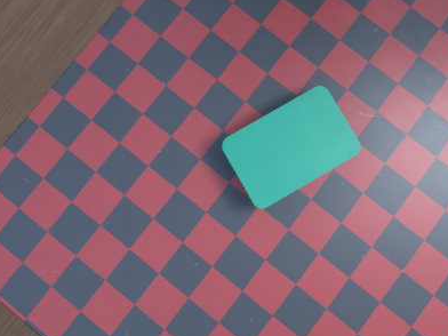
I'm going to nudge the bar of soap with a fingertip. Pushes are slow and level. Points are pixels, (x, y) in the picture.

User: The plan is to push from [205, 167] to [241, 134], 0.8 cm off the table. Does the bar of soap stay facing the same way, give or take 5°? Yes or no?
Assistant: No
